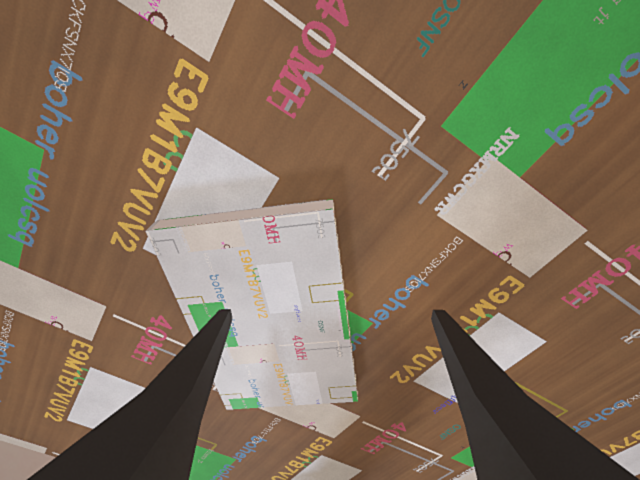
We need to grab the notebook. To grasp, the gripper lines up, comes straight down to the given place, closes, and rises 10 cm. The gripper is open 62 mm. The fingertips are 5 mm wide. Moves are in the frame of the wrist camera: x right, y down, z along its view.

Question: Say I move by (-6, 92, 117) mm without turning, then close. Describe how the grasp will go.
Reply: The fingers miss it, and close on air.

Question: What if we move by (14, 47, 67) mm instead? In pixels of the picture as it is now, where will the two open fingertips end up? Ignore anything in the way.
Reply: (294, 375) and (415, 376)

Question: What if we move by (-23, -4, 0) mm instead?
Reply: (159, 300) and (358, 300)

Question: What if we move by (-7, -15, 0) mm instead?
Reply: (209, 264) and (409, 263)

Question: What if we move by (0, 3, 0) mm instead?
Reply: (230, 322) and (430, 323)

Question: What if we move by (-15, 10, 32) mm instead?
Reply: (216, 319) and (368, 320)

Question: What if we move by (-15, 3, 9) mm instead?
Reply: (196, 316) and (379, 317)

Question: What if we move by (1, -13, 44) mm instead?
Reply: (260, 261) and (400, 260)
